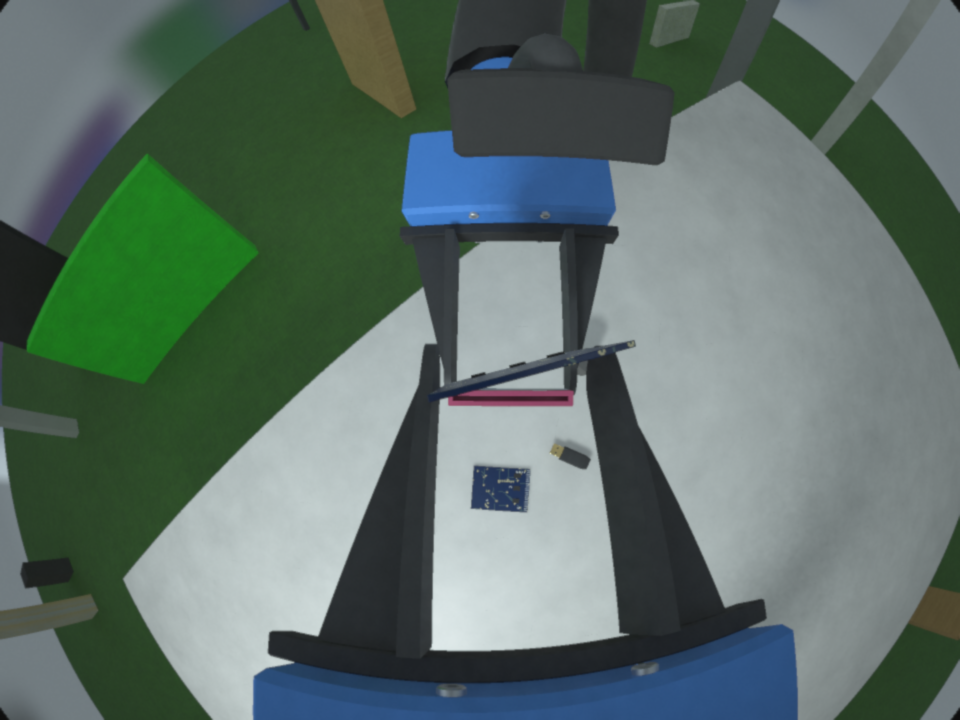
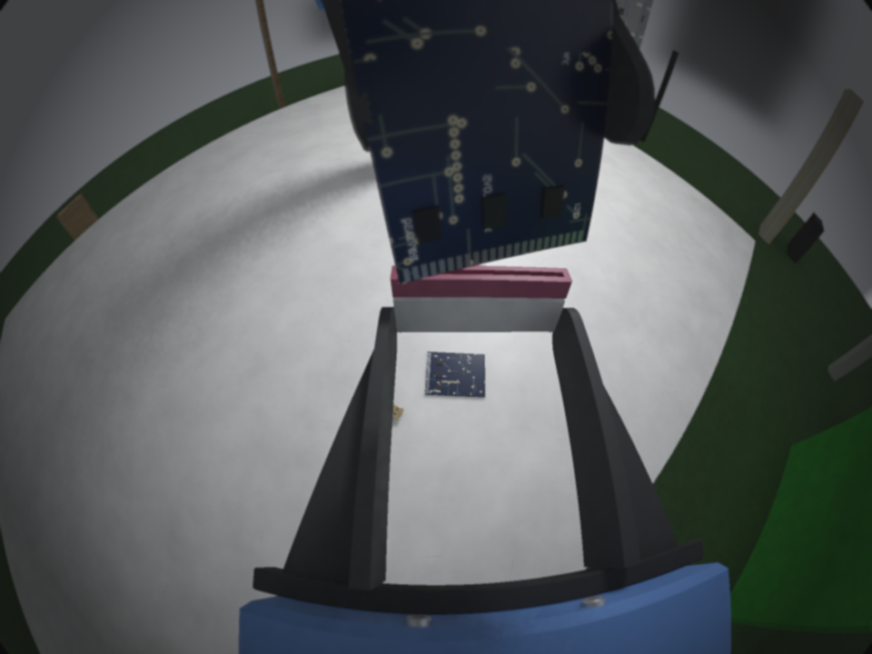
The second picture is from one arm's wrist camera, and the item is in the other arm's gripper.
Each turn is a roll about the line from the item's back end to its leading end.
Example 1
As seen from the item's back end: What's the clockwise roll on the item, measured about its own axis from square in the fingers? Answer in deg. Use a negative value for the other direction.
-15
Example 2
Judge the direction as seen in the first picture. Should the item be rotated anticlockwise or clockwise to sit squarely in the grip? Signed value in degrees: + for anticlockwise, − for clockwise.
-15
